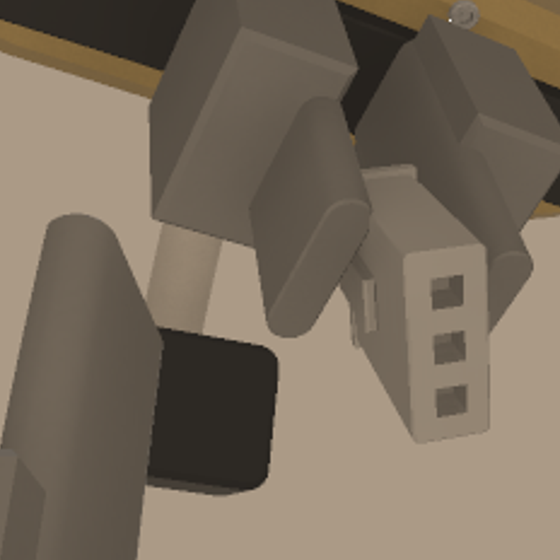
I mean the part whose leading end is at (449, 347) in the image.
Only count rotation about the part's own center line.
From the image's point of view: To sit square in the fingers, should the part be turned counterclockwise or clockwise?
clockwise
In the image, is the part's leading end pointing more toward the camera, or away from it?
toward
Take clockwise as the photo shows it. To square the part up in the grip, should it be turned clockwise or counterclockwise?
clockwise
